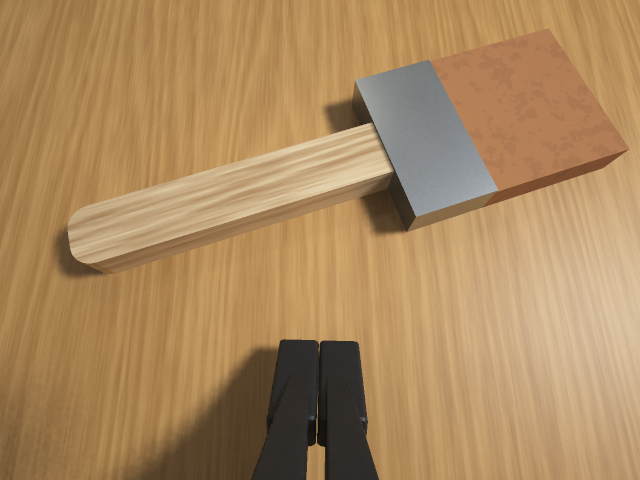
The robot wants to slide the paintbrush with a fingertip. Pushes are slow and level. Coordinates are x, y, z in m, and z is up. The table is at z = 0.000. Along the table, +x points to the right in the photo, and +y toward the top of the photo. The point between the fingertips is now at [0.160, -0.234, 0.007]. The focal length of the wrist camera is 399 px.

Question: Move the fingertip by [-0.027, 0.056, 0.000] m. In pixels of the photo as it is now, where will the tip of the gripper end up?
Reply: [232, 165]

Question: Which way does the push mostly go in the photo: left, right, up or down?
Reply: up

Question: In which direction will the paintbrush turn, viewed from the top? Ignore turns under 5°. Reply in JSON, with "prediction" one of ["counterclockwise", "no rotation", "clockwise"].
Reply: {"prediction": "clockwise"}
